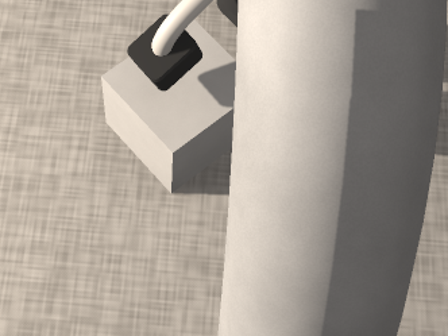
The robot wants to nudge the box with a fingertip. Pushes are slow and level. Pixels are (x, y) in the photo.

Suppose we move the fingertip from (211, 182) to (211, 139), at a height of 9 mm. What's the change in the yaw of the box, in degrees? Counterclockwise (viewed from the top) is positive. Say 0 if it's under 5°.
11
